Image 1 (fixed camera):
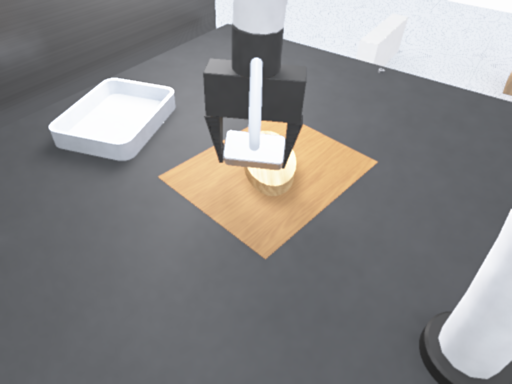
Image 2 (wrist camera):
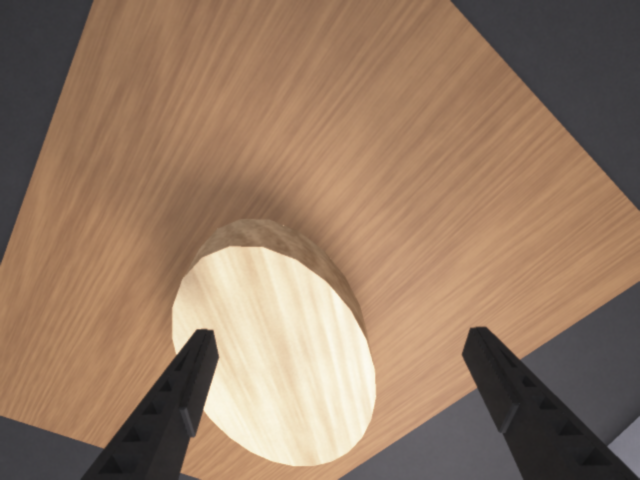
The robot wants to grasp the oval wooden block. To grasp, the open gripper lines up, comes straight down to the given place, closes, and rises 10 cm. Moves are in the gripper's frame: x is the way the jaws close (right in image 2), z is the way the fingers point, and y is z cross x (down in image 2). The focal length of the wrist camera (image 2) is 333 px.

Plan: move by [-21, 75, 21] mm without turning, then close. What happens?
It's held firmly, and lifts cleanly.

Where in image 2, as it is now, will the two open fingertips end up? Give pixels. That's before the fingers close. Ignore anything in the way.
[209, 413] and [378, 411]

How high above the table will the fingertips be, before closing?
14 mm
